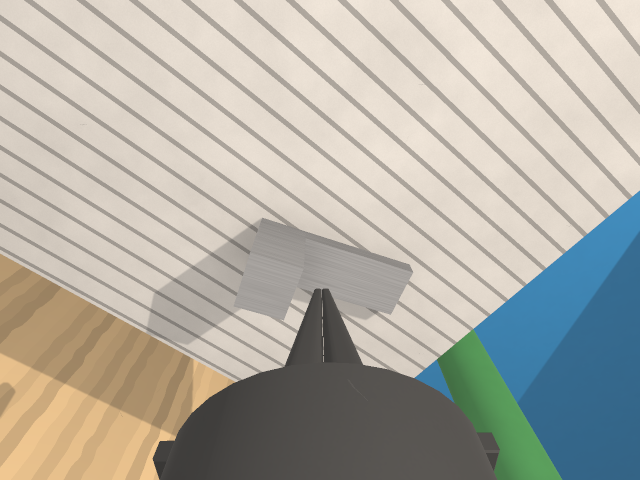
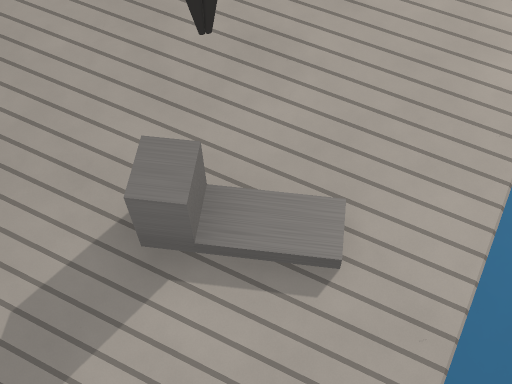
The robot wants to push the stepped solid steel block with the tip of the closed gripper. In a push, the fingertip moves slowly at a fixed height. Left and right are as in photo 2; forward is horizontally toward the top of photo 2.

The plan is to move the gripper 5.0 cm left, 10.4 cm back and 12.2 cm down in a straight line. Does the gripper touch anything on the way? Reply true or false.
true
